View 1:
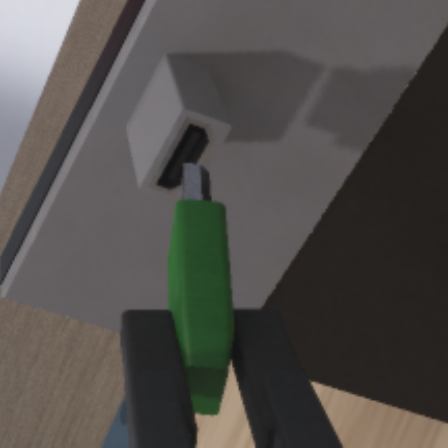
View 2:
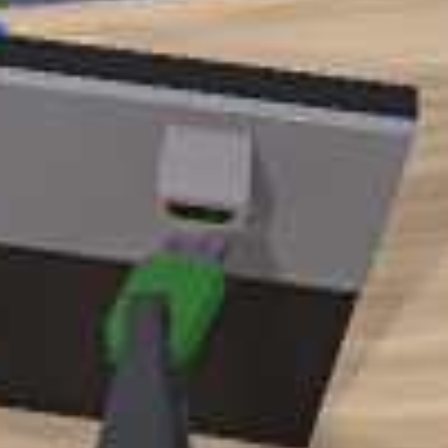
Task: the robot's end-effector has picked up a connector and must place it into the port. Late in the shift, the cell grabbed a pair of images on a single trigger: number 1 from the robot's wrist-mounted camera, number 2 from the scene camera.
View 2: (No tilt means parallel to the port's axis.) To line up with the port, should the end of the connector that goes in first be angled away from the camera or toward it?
toward
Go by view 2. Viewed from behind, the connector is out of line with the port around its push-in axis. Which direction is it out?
Counterclockwise
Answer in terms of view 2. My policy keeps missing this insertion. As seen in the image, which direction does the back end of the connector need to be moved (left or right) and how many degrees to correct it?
Right, 17.5 degrees
